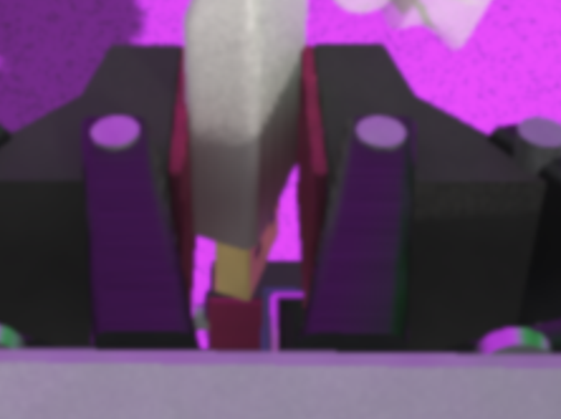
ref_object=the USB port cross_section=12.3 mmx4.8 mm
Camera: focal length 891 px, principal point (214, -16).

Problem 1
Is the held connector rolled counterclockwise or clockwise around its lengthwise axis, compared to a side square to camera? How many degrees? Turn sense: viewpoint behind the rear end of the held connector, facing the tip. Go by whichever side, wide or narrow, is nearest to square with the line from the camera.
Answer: 20° clockwise
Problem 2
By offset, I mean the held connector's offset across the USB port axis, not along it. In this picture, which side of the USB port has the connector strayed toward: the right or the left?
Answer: It has strayed toward the left.
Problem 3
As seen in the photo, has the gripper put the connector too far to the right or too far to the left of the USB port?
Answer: It has put it too far to the left.
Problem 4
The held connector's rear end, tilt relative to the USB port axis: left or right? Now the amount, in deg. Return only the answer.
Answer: 0°
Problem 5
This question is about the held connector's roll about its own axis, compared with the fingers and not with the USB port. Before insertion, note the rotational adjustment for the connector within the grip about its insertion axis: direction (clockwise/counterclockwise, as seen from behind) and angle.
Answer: Counterclockwise, 20°
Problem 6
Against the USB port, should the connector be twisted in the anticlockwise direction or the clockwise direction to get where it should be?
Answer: anticlockwise
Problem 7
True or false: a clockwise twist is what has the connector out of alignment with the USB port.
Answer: True
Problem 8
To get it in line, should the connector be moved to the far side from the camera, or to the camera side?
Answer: To the camera side, 3.4 mm.
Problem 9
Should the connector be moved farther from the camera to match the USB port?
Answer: No
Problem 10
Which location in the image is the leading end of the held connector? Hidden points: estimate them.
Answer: (248, 261)
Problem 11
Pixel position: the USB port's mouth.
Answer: (296, 336)
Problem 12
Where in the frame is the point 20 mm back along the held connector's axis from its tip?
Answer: (248, 141)
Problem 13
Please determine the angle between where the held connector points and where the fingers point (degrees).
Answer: 88
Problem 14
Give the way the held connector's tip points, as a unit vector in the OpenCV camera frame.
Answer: [0.02, 0.86, 0.51]
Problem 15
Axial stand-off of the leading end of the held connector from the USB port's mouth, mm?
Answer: 9.8 mm
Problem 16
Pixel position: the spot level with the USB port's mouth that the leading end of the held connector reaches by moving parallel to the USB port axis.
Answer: (248, 312)
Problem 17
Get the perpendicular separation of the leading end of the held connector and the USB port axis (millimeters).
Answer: 7.2
